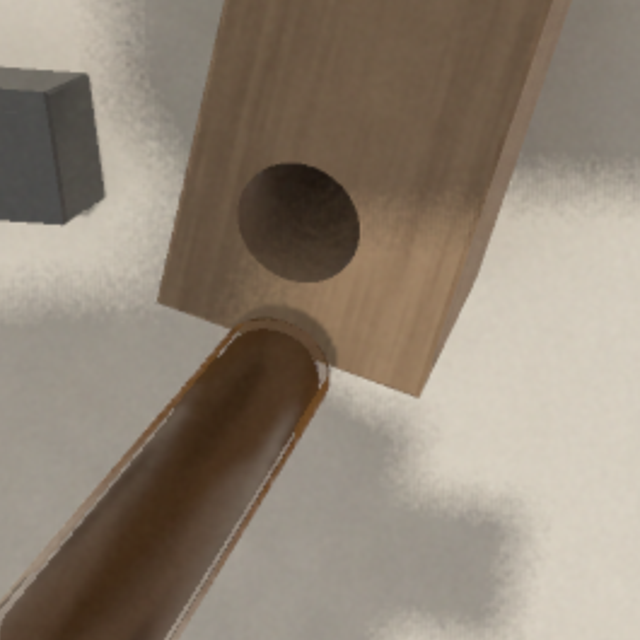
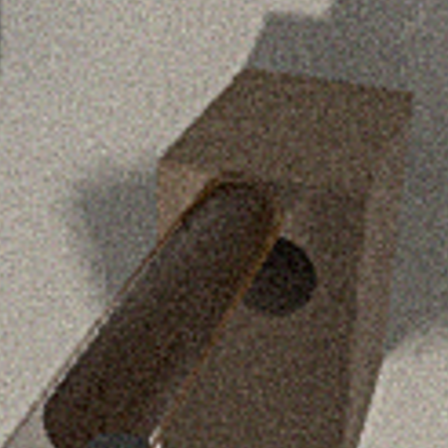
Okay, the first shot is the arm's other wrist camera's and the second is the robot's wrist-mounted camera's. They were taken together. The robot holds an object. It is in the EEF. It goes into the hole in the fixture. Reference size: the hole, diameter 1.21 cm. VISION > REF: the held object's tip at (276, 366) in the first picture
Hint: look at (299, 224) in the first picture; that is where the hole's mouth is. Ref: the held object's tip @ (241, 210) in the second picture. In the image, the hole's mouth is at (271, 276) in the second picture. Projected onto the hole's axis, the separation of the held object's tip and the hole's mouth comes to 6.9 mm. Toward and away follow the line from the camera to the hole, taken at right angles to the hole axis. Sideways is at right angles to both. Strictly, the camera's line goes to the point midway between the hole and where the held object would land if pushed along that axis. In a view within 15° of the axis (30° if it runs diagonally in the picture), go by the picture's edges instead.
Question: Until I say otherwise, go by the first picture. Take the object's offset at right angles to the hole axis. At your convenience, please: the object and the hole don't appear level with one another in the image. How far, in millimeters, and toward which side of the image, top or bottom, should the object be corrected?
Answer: Toward the top, 12.4 mm
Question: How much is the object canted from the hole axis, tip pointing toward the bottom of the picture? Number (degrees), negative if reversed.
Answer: -1
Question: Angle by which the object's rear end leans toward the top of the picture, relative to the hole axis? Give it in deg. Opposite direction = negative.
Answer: -1
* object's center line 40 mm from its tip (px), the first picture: (119, 584)
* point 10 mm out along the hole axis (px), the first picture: (269, 254)
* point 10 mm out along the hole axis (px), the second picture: (252, 313)
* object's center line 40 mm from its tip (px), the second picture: (125, 380)
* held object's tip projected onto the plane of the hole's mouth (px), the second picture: (256, 188)
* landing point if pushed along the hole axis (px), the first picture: (295, 341)
